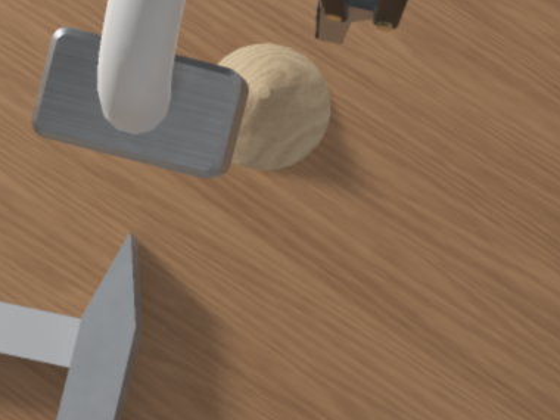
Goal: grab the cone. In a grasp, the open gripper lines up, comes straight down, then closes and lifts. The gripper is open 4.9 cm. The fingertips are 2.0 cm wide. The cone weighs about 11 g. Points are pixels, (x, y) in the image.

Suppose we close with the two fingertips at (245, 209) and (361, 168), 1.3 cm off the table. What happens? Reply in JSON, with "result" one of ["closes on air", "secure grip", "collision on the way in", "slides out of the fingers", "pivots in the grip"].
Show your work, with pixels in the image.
Way in: clear.
Between the pads: nothing. They close 1.7 cm to the side of it.
Answer: {"result": "closes on air"}
